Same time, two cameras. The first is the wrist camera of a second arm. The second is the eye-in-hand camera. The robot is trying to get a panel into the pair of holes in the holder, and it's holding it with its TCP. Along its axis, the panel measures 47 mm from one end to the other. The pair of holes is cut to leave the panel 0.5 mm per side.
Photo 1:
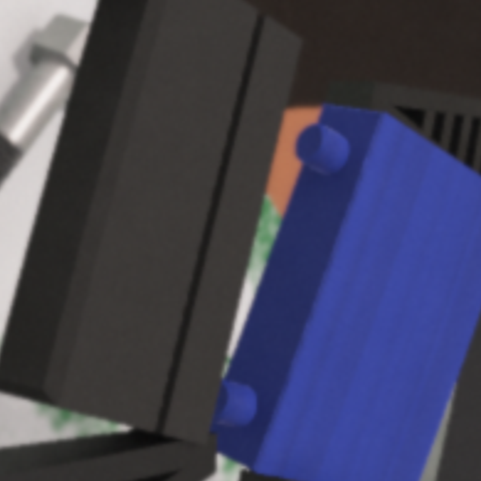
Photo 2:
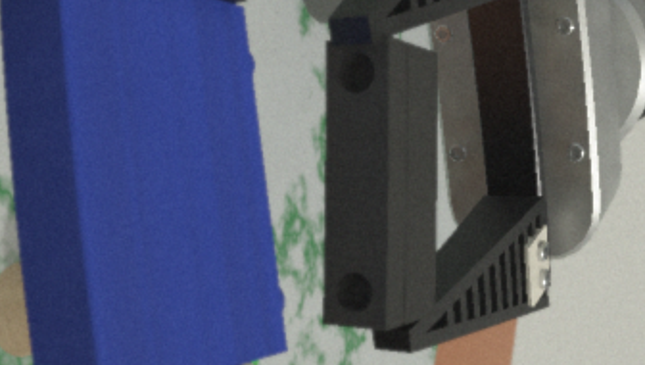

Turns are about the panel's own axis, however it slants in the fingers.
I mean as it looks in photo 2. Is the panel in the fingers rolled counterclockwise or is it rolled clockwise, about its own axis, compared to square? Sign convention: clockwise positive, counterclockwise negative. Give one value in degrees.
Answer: -9
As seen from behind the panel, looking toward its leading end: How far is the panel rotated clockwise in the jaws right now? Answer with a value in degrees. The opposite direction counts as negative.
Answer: -9
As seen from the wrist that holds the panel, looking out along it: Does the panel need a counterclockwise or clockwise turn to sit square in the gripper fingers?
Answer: clockwise
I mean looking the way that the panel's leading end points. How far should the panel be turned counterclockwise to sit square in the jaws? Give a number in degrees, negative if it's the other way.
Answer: -9
